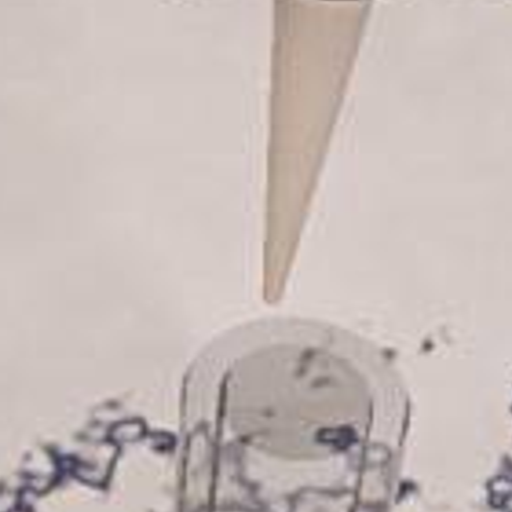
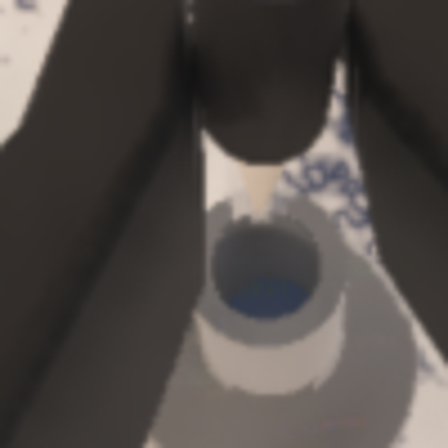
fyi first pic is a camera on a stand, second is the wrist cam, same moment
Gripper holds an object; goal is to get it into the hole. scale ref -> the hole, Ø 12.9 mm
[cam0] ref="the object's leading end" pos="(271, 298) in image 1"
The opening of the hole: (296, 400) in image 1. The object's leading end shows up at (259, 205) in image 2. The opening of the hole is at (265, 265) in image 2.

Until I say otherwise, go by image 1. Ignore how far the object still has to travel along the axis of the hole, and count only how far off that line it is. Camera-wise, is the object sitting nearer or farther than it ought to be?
farther

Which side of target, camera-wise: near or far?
Far.

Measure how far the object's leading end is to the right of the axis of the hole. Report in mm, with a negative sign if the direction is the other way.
-3.0
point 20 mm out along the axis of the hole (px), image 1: (318, 230)
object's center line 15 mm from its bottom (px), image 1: (294, 164)
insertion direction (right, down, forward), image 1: [-0.05, 0.68, 0.74]
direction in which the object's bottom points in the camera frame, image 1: [-0.09, 0.68, 0.73]
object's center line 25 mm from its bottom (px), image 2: (262, 140)
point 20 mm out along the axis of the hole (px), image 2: (262, 221)
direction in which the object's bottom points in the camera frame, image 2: [0.00, 0.36, 0.93]
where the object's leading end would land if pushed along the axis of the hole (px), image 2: (260, 222)
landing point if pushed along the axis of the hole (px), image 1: (264, 359)
